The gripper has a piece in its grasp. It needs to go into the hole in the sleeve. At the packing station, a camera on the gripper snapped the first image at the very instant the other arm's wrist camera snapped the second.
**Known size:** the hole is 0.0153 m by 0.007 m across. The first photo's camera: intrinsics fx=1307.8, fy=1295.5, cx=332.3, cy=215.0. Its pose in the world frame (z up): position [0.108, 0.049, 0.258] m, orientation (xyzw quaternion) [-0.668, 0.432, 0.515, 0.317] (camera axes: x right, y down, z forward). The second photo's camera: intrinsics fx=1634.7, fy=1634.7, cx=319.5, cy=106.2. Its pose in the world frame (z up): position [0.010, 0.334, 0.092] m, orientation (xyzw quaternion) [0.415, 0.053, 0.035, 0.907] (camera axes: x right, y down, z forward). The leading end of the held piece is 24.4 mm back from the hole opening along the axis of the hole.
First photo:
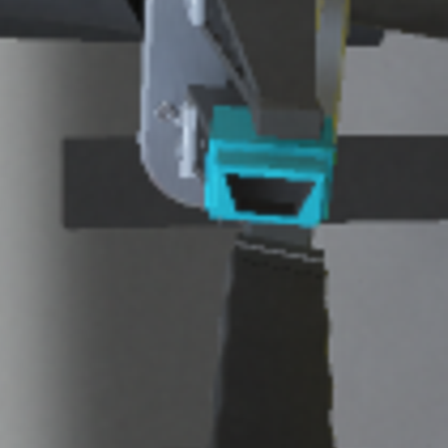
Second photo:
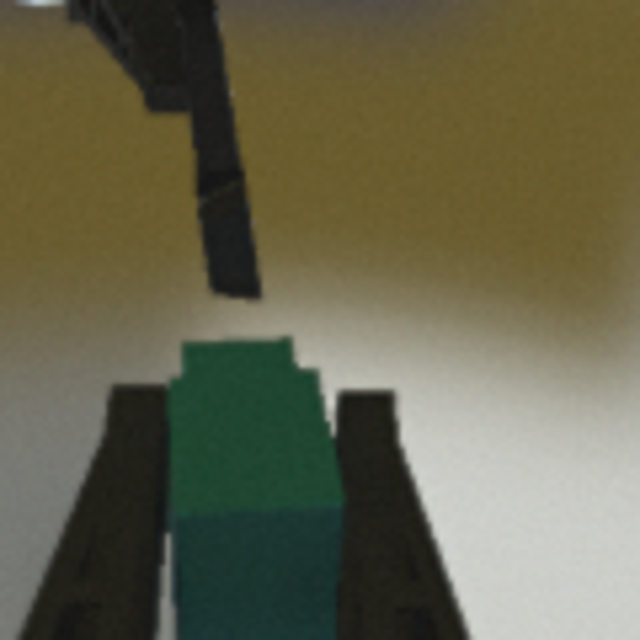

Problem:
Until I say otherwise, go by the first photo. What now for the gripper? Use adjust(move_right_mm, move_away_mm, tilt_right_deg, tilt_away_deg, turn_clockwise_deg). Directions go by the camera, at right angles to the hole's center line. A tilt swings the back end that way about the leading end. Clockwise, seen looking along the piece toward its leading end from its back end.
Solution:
adjust(-1.5, 1.2, 0, 0, -8)
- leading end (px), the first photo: (276, 256)
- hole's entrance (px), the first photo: (268, 196)
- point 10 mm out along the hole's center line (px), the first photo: (267, 222)
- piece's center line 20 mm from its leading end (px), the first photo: (274, 323)
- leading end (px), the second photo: (230, 257)
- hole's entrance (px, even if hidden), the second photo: (236, 418)
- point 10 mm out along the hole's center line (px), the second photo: (228, 352)
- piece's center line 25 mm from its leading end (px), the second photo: (215, 141)
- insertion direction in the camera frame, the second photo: [0.12, 0.47, -0.88]
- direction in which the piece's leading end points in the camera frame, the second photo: [0.12, 0.47, -0.88]
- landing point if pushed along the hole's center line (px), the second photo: (250, 404)
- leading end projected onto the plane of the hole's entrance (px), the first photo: (278, 190)
